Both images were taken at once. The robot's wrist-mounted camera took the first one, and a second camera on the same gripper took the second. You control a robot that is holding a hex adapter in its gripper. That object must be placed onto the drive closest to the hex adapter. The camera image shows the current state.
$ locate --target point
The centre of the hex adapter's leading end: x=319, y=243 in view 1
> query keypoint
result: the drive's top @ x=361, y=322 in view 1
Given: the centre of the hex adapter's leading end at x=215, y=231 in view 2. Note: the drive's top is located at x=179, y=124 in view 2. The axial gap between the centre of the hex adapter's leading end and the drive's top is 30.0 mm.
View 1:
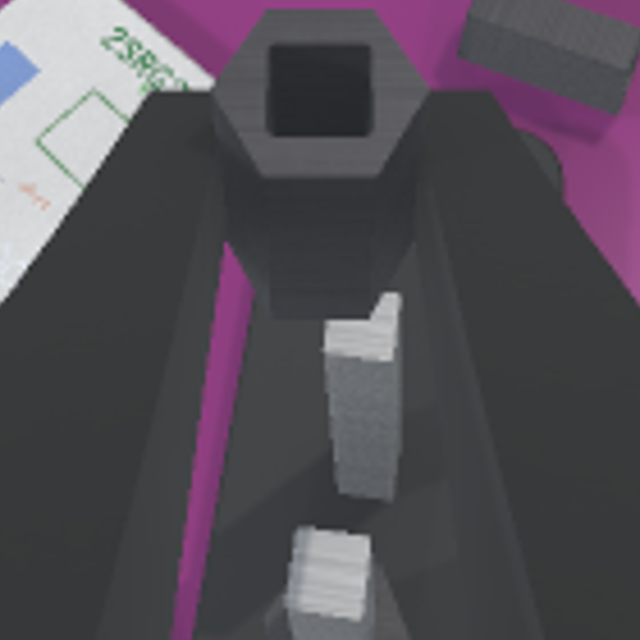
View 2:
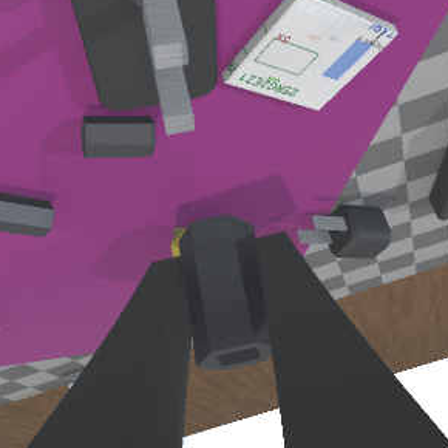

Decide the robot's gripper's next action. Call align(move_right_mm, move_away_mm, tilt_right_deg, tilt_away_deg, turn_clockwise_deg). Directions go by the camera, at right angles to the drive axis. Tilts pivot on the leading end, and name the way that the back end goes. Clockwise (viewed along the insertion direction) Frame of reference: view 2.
align(-2.2, 5.8, 2, -1, 8)
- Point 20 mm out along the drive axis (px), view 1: x=357, y=229
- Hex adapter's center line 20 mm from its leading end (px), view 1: x=319, y=108
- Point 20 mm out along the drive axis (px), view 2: x=196, y=203
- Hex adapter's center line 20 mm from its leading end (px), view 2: x=235, y=342
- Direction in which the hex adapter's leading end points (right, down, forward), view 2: [-0.17, -0.80, 0.57]
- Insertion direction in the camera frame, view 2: [-0.21, -0.79, 0.58]
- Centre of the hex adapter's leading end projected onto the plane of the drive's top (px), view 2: x=186, y=105
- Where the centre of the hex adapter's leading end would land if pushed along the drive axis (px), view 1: x=333, y=384
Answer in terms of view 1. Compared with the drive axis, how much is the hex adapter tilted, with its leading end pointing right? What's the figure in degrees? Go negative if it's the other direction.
-2.3
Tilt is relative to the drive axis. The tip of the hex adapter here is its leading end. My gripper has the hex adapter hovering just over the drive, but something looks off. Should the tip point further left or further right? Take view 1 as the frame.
Further right.
